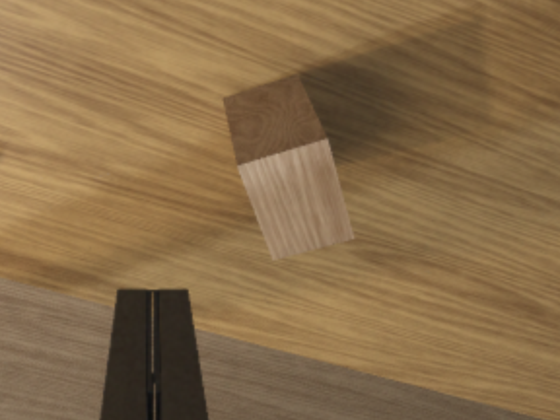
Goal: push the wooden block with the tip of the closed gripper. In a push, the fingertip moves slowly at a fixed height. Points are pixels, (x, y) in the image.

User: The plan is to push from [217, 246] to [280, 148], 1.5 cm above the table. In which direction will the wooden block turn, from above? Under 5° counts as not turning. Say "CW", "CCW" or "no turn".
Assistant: CCW
